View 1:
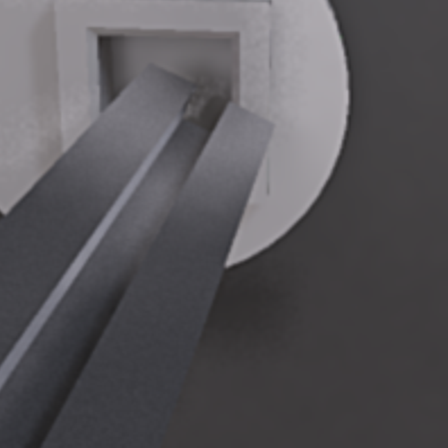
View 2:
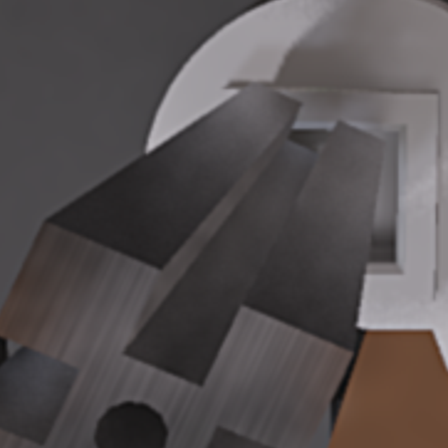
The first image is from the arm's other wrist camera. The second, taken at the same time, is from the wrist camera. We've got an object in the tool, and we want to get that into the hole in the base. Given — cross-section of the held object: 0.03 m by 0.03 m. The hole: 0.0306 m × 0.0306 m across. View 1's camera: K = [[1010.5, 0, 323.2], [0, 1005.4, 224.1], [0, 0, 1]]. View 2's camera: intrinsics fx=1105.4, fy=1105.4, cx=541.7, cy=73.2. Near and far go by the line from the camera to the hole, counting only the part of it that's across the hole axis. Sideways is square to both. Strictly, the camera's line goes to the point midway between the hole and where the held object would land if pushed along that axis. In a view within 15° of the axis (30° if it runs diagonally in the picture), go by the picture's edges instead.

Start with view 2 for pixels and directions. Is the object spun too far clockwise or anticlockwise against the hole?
clockwise
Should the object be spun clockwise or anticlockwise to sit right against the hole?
anticlockwise
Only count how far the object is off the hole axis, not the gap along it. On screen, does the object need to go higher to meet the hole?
No
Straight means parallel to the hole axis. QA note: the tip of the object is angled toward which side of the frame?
Left
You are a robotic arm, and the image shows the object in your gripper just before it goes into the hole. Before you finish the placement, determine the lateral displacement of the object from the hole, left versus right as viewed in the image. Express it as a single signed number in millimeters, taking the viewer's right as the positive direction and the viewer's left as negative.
-6 mm
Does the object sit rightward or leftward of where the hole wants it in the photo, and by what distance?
Leftward, 6 mm
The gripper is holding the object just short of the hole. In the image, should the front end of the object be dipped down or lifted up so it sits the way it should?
up
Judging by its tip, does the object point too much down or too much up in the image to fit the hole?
down
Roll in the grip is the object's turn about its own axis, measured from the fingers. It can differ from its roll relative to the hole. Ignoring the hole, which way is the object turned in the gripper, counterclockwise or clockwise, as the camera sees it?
It's turned clockwise in the gripper.
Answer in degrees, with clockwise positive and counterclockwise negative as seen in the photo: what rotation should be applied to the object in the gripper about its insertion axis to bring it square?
-24°
